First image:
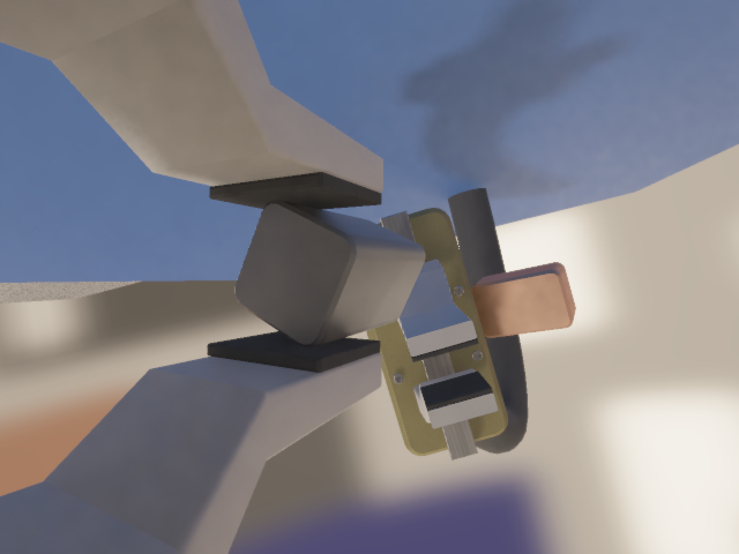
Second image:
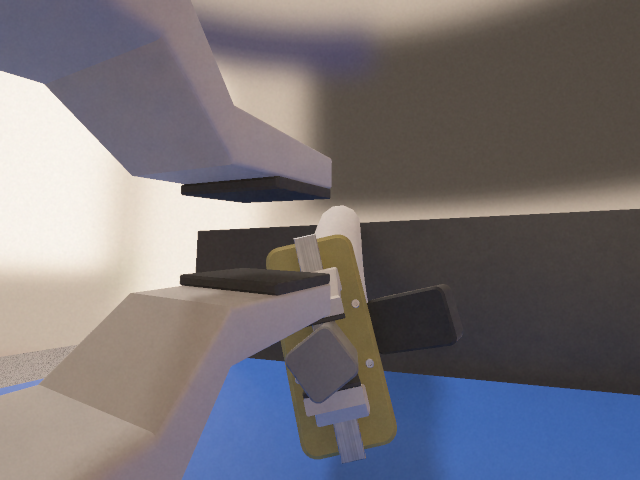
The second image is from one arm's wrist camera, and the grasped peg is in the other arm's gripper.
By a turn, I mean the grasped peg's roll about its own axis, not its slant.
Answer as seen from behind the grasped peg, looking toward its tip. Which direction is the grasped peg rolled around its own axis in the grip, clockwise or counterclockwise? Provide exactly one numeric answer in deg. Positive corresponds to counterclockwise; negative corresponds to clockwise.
-25
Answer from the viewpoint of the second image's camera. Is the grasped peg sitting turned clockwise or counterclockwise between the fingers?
Counterclockwise
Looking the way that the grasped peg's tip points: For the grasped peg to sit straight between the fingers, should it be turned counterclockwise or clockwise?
Counterclockwise
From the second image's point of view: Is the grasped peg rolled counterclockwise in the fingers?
Yes
